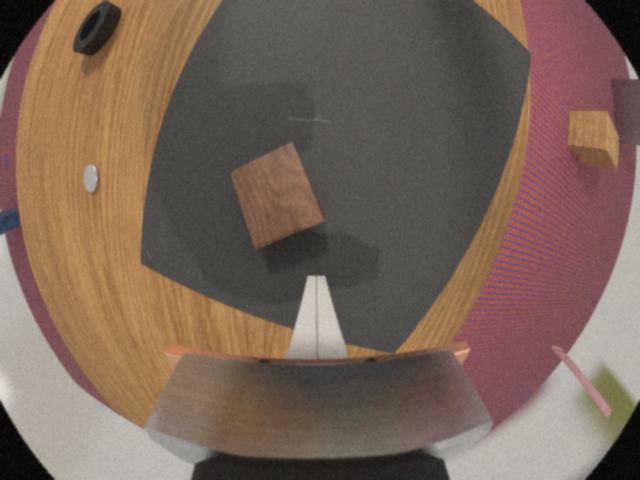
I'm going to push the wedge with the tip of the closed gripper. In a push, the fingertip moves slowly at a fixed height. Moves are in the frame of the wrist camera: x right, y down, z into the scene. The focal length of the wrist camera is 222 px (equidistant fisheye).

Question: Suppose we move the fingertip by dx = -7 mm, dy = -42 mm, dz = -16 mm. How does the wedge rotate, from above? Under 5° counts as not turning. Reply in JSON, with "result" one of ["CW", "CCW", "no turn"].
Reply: {"result": "CCW"}

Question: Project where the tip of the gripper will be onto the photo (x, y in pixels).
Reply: (303, 210)
